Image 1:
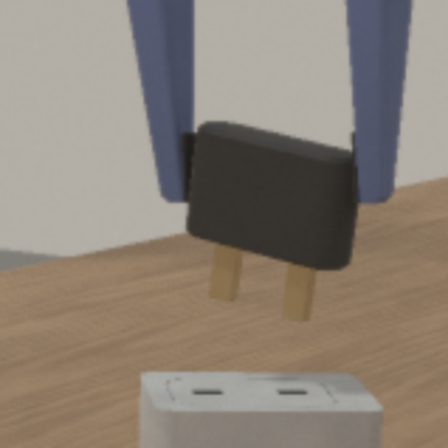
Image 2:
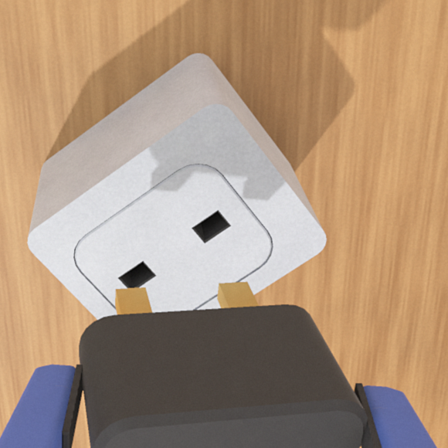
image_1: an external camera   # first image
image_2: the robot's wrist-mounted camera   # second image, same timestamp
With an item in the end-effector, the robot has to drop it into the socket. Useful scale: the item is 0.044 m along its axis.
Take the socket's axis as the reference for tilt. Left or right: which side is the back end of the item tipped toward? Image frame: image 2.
Right

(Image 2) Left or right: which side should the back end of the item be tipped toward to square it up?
Left

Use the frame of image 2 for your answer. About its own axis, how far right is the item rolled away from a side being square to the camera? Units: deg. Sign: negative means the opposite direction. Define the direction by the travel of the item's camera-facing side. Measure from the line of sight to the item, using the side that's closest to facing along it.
19

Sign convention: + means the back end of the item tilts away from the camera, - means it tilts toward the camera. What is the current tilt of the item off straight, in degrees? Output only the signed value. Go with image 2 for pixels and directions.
+3

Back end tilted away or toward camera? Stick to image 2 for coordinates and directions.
away

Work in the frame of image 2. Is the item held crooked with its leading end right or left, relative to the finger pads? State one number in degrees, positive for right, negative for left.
-12

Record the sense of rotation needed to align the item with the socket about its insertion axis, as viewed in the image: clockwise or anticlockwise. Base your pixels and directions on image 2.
anticlockwise

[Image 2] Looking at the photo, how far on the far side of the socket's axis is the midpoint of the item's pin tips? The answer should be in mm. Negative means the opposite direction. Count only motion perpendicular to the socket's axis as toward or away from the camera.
-3.0

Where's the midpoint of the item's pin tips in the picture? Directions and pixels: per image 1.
(258, 309)

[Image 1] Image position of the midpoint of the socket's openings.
(250, 392)

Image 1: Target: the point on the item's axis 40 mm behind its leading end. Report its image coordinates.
(278, 155)

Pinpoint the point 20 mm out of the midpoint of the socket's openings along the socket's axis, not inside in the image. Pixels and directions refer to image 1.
(252, 315)

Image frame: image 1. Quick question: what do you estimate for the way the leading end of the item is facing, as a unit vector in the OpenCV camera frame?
[-0.14, 0.95, 0.28]

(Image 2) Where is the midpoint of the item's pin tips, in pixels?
(181, 291)

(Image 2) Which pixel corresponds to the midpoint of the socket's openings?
(173, 252)

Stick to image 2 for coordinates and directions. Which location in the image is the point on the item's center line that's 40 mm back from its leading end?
(228, 430)

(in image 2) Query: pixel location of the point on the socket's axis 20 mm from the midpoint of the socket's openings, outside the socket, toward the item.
(180, 300)

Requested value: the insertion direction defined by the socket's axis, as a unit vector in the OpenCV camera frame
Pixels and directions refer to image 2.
[-0.05, -0.42, 0.91]

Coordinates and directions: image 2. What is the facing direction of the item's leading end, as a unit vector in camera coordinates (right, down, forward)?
[-0.17, -0.44, 0.88]

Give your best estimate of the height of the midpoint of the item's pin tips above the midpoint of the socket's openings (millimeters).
21.3 mm

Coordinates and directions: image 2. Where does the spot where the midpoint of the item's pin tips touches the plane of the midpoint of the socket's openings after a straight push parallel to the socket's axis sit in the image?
(174, 241)

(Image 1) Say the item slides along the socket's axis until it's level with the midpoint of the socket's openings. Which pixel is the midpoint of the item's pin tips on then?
(255, 390)

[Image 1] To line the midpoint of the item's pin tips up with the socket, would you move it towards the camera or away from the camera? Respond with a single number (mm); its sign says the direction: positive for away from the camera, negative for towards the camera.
-2.6

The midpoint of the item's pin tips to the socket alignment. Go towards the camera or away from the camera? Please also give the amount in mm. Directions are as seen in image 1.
towards, 2.6 mm
